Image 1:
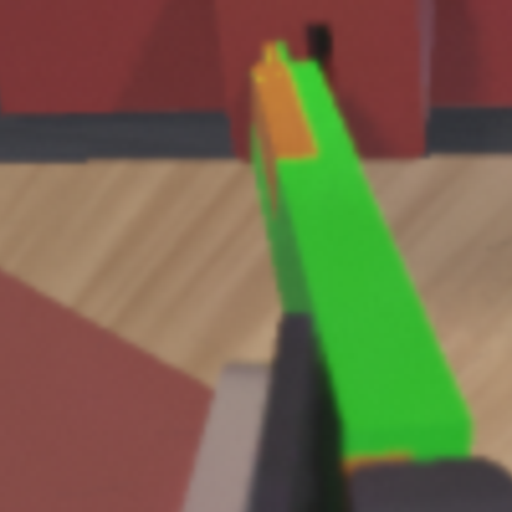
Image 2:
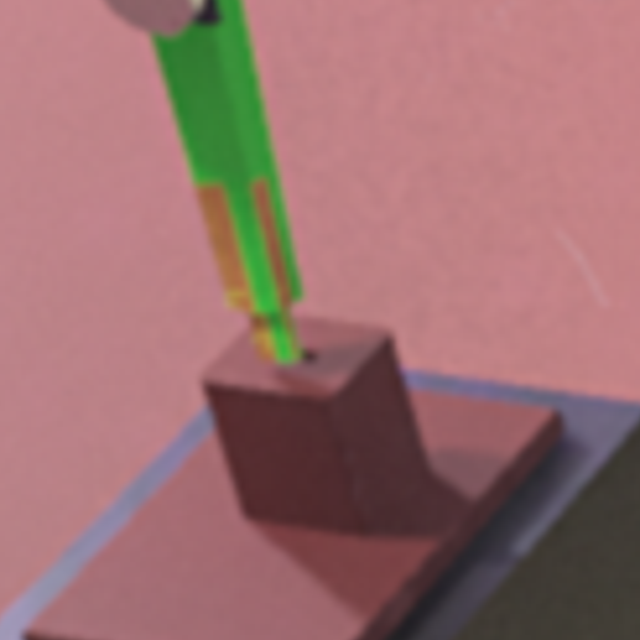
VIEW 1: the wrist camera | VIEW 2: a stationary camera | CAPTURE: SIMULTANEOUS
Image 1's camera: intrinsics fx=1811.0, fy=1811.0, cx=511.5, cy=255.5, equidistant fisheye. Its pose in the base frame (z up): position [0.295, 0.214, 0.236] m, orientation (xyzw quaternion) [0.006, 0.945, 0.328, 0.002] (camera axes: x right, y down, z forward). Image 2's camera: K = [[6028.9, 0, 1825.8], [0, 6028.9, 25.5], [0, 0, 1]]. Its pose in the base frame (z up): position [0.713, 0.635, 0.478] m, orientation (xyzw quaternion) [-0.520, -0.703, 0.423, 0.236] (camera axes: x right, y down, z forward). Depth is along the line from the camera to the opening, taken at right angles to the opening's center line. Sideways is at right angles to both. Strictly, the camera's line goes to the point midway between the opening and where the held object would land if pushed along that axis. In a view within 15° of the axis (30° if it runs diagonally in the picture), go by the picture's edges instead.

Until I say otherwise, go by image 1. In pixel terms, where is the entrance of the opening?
(320, 58)
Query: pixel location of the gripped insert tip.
(272, 78)
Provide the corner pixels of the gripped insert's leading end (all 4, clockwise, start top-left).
(262, 43), (282, 42), (282, 113), (262, 114)
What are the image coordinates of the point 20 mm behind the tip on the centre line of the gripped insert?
(316, 225)
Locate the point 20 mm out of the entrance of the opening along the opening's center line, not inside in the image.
(289, 253)
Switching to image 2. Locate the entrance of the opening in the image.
(295, 353)
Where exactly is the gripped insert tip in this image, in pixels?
(280, 359)
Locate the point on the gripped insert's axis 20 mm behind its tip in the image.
(235, 175)
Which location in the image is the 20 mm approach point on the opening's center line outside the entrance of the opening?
(247, 192)
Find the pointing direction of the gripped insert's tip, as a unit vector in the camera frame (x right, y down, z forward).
[0.16, 0.95, 0.28]
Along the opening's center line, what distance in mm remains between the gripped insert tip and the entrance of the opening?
1.5 mm
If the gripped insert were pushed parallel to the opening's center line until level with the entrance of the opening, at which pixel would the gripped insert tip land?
(284, 370)
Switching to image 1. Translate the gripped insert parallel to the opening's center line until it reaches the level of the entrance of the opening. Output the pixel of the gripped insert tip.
(274, 66)
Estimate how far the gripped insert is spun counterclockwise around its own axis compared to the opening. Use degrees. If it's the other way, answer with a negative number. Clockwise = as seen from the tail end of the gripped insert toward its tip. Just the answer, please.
-5
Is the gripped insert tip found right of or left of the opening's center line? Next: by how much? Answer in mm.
2.8 mm left
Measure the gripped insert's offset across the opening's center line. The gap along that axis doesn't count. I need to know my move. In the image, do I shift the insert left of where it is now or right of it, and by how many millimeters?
Right of it, 2.8 mm
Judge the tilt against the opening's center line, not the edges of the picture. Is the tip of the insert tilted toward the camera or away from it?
away
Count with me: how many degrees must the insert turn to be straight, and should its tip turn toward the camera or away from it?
12 degrees, toward the camera.
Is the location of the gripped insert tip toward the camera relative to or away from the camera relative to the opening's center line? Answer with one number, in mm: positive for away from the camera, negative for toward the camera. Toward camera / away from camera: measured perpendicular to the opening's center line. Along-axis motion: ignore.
1.2
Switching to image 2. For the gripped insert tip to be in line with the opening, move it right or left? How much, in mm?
1.6 mm right
